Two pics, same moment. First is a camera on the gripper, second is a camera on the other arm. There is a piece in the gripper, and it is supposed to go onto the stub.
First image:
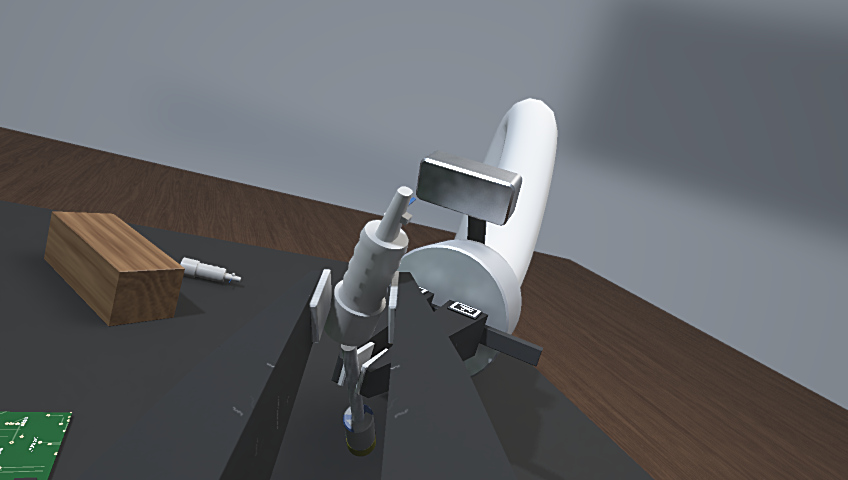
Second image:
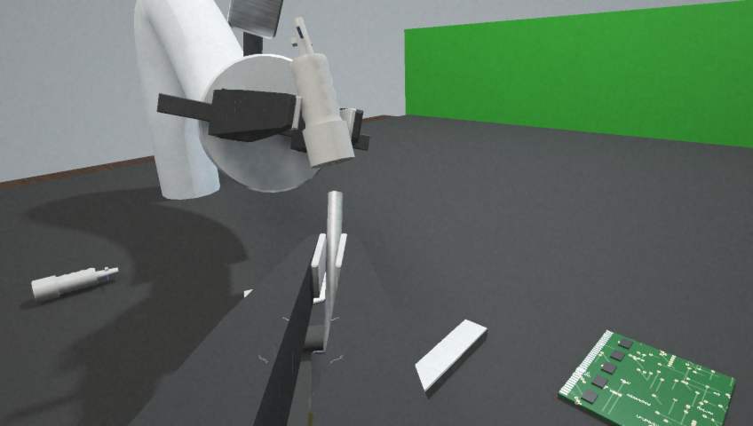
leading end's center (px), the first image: (347, 326)
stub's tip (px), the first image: (348, 344)
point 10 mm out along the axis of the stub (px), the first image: (346, 327)
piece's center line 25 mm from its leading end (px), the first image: (370, 272)
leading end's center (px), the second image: (333, 163)
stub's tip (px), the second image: (335, 193)
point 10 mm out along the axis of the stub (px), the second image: (336, 168)
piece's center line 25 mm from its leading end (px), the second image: (317, 99)
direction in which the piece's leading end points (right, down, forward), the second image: [0.23, 0.97, 0.04]
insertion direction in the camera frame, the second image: [0.00, 0.96, -0.26]
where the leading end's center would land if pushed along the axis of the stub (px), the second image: (332, 194)
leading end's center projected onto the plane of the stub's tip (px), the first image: (350, 347)
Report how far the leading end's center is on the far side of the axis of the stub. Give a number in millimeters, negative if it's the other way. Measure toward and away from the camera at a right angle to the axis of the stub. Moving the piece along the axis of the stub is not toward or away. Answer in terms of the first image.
-1
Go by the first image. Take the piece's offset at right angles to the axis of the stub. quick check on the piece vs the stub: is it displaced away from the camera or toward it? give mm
toward the camera, 1 mm
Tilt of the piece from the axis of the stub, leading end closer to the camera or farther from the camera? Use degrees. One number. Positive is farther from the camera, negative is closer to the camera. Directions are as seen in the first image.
-5
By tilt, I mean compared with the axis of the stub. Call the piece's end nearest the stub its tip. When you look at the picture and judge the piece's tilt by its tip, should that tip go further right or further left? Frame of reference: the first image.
The tip should go further right.
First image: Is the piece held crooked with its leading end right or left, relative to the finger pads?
left
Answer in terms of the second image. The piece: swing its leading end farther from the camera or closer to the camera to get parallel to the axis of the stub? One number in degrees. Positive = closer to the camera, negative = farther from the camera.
16
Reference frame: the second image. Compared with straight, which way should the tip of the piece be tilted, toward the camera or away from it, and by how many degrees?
Toward the camera, 16°
